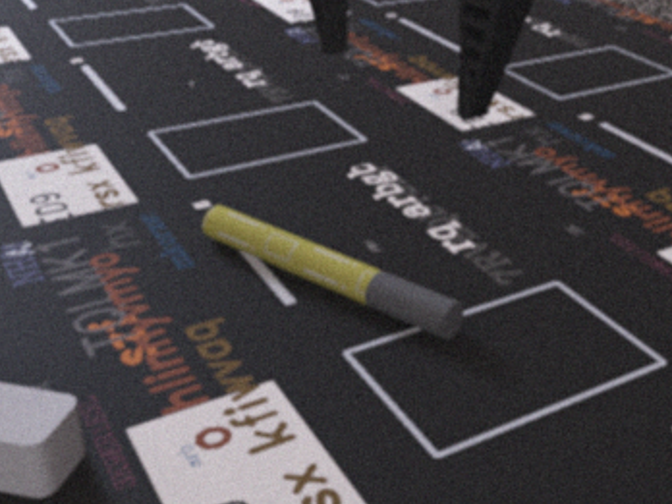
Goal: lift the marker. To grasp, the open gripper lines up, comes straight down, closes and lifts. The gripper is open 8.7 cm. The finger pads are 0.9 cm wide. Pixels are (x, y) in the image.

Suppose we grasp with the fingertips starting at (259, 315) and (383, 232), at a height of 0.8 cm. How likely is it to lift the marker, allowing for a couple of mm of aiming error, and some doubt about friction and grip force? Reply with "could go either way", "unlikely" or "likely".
likely
